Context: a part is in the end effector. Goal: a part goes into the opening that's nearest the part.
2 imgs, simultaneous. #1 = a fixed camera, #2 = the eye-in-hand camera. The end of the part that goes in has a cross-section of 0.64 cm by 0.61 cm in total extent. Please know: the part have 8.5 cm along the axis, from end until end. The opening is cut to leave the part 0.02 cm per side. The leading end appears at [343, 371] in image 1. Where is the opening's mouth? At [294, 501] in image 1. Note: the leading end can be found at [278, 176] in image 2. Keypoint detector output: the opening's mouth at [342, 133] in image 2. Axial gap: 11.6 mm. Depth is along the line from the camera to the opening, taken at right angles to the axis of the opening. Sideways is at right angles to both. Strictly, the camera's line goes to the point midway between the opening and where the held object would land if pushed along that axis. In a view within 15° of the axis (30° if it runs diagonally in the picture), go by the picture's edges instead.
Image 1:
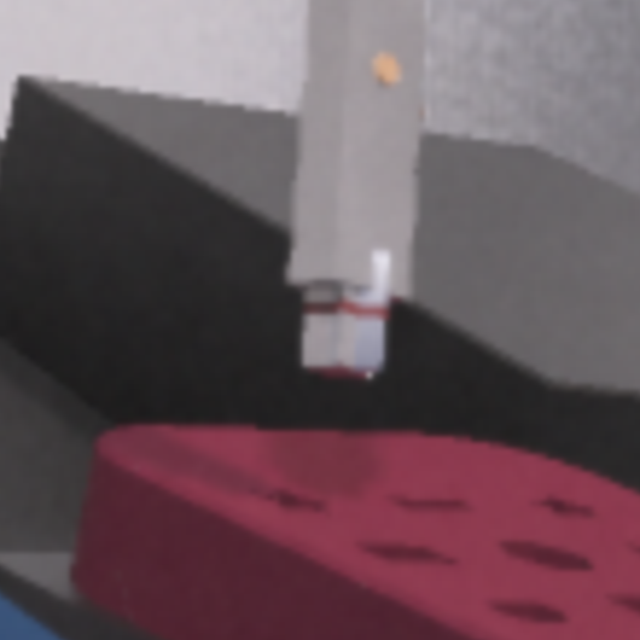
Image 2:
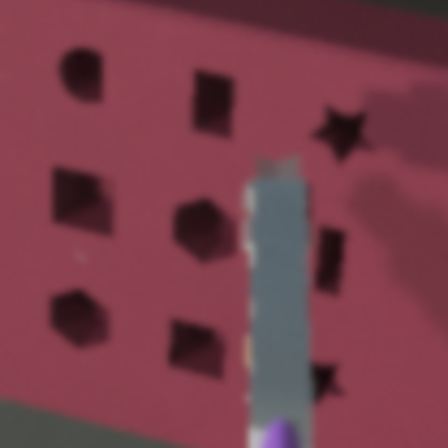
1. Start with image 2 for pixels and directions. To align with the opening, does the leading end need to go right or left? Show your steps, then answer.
Leading end at [278, 176], opening at [342, 133]
Gap along the axis ≈ 11.6 mm
Pushed straight in, it lands at [316, 126]
Its miss has a component of 25.4 px left
Scale that way ≈ 9.96 px/mm
Offset = 25.4 / 9.96 = 2.6 mm
Answer: Right
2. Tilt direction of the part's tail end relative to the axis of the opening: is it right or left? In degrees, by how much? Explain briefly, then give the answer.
Leading end at [278, 176]
30 mm back along its center line: [280, 394]
If it were straight, that would be at [156, 335]
The difference has a component of 135.1 px right
At about 12.11 px/mm, that's 135.1 / 12.11 = 11.2 mm
Its tail end leans asin(11.2 / 30) = 22° that way, so its leading end points left
Answer: Right, 22°
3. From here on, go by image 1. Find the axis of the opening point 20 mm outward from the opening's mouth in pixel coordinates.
[342, 260]
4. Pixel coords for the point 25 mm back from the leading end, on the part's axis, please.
[363, 67]
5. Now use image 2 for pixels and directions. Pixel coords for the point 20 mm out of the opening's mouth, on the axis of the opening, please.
[276, 224]
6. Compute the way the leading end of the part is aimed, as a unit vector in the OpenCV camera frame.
[-0.05, -0.59, 0.80]
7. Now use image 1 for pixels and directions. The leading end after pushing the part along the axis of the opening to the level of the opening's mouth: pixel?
[315, 511]
